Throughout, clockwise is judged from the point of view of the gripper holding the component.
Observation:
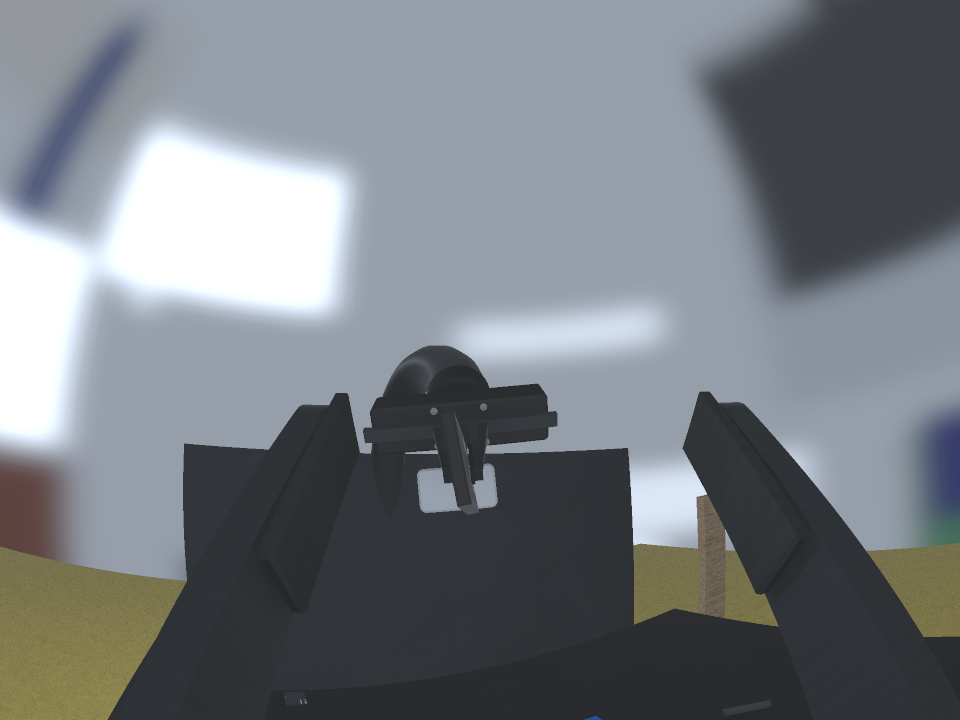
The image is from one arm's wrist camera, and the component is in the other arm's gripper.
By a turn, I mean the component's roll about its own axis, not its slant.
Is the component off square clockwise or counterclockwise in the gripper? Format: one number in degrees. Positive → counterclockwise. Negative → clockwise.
-6

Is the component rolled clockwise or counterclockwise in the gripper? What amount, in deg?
6° clockwise
